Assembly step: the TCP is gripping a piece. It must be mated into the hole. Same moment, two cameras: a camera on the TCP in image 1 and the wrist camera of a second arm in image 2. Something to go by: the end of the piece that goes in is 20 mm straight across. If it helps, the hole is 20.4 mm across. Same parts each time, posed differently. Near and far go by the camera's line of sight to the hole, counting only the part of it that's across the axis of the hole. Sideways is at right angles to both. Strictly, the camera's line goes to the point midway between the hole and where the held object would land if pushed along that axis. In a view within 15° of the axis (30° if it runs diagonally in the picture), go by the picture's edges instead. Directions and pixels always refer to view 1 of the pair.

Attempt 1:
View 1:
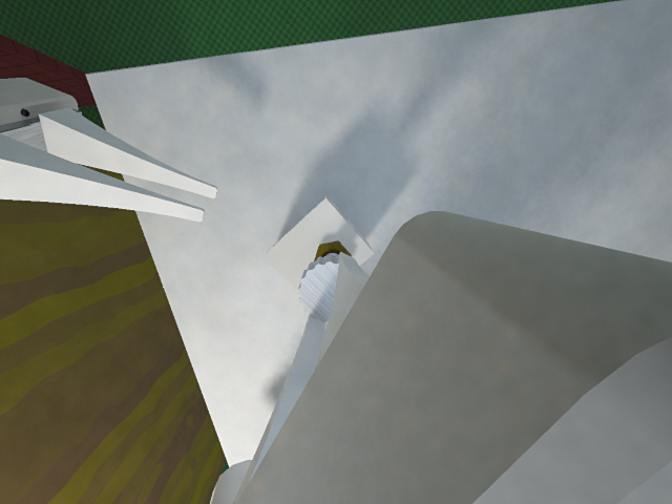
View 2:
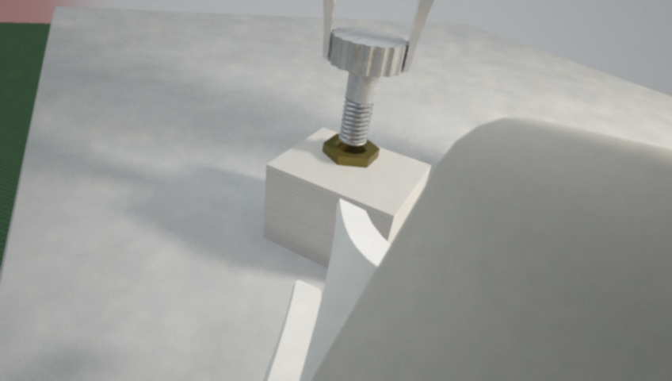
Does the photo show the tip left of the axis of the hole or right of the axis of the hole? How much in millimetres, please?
0.0 mm
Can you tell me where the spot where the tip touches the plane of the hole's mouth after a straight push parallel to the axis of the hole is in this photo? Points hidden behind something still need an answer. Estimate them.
[332, 260]
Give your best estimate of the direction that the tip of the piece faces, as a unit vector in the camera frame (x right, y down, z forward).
[-0.01, -0.28, 0.96]
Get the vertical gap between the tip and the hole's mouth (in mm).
4.6

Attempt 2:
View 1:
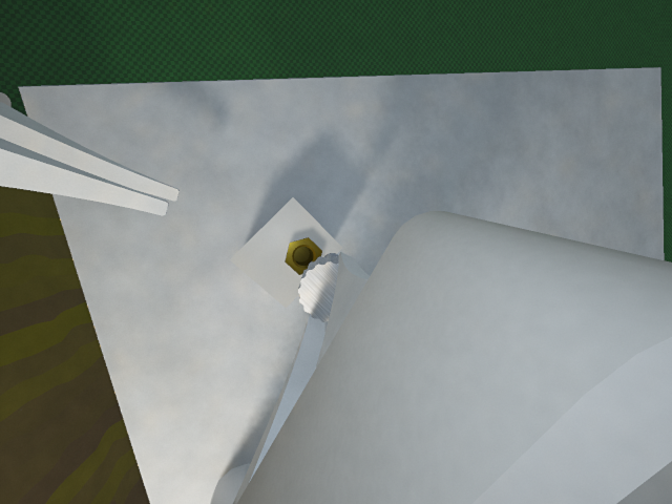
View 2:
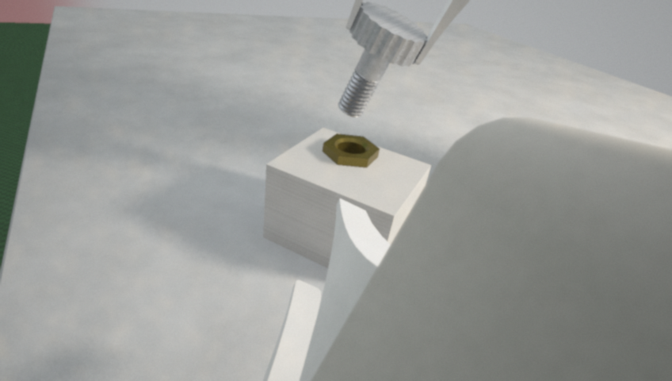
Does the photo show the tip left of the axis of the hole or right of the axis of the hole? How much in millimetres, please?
26.6 mm right
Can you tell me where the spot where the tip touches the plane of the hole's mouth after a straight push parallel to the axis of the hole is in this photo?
[329, 260]
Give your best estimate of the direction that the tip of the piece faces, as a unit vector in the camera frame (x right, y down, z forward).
[-0.01, -0.28, 0.96]
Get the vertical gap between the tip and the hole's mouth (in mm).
15.7

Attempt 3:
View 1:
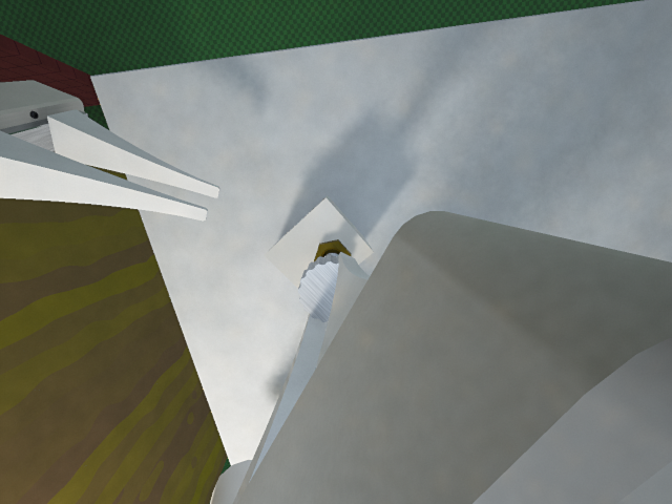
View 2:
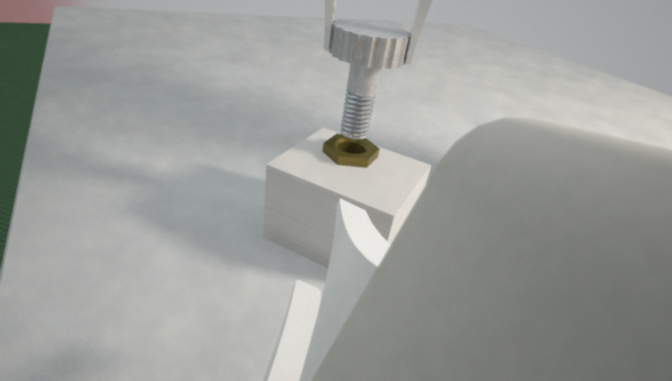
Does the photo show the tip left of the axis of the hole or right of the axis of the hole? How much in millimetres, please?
0.0 mm
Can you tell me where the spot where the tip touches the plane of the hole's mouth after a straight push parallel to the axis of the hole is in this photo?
[332, 258]
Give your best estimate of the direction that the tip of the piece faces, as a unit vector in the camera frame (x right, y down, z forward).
[-0.01, -0.28, 0.96]
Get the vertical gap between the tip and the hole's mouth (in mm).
9.6

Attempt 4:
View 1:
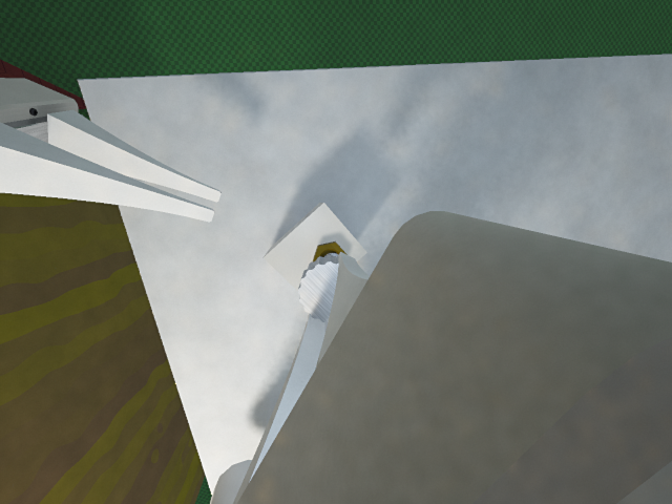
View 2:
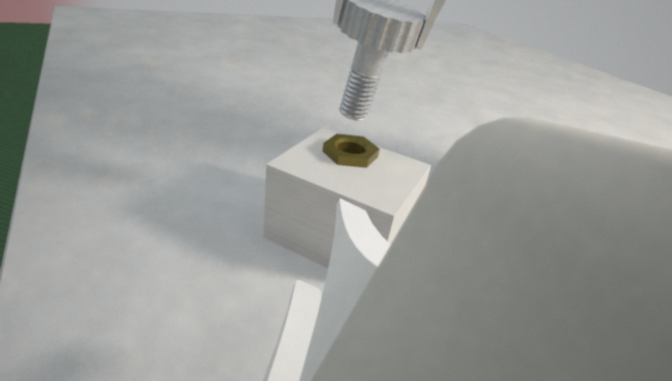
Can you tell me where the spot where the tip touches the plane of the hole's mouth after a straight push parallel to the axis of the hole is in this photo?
[329, 256]
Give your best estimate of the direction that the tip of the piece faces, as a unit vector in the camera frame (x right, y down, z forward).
[-0.01, -0.28, 0.96]
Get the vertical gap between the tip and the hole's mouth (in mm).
24.8

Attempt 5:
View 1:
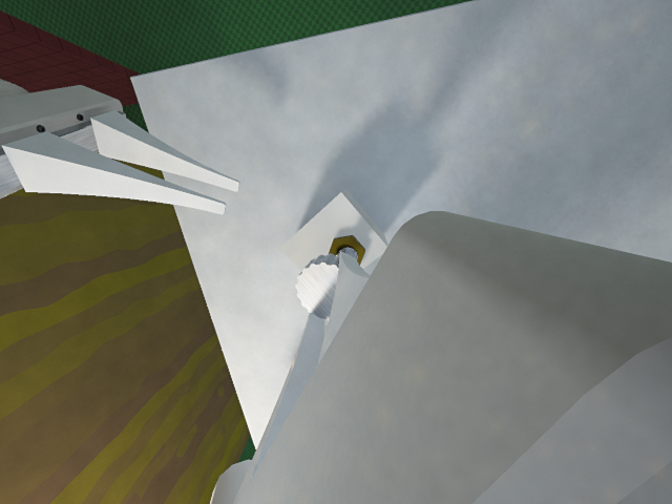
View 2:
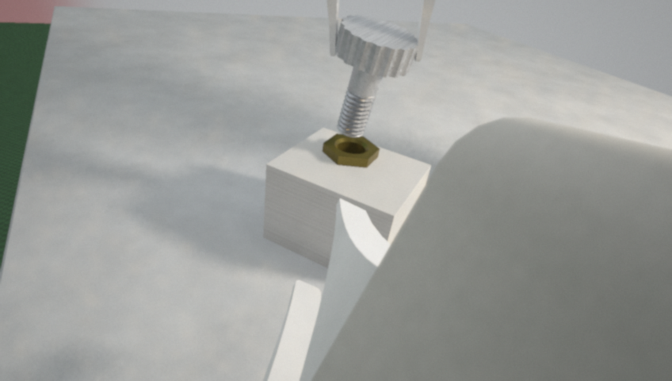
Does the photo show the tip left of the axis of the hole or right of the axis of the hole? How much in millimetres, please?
2.7 mm right
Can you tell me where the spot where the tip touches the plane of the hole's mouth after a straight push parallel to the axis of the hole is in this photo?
[349, 252]
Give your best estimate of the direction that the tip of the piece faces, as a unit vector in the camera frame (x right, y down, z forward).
[0.27, -0.36, 0.89]
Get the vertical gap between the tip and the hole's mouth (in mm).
10.9

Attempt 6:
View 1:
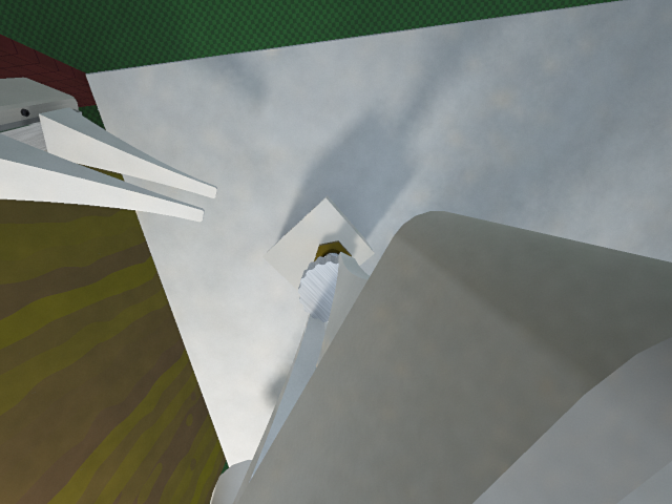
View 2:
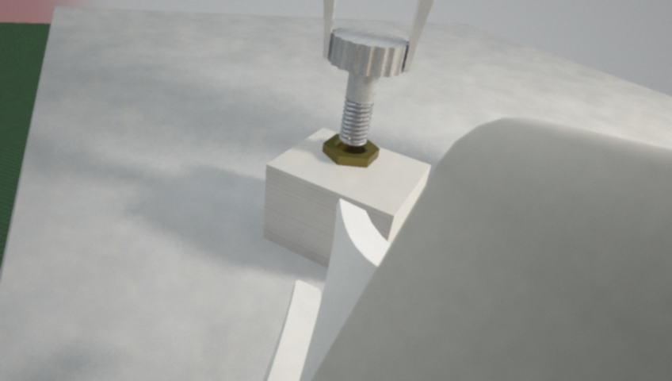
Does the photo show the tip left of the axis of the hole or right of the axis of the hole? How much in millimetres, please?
0.0 mm
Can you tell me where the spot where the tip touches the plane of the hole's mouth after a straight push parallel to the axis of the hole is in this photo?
[332, 260]
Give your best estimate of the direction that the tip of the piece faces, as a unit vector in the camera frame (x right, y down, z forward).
[-0.01, -0.28, 0.96]
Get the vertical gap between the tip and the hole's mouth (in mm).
4.6
